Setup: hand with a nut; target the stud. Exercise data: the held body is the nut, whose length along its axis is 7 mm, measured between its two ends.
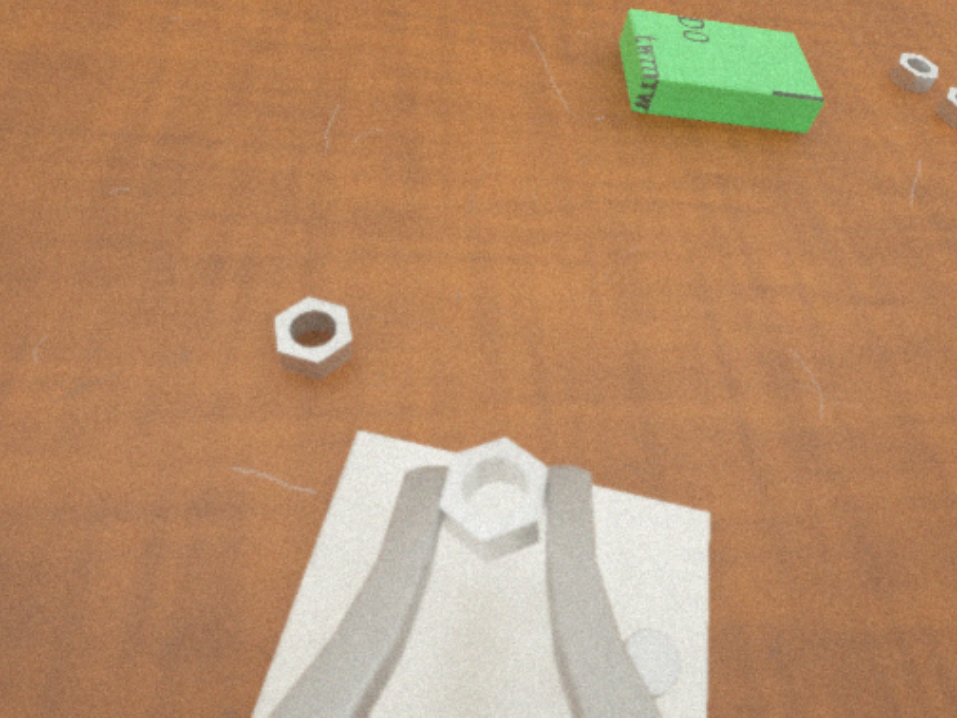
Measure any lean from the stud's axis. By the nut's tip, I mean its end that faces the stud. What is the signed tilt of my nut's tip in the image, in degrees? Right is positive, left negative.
11°
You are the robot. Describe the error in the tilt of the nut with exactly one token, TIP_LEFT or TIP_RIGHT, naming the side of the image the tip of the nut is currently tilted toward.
TIP_RIGHT
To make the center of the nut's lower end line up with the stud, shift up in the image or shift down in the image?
down
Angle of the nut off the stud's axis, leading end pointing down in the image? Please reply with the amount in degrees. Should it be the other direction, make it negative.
+6
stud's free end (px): (652, 660)
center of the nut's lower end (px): (497, 511)
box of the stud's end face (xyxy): [622, 628, 680, 695]
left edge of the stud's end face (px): (623, 659)
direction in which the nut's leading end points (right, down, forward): [0.00, 0.72, 0.70]
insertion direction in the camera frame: [-0.19, 0.63, 0.75]
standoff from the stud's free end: 1.6 mm
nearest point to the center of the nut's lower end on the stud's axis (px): (655, 657)
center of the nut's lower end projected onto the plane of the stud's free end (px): (495, 515)
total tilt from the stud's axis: 13°
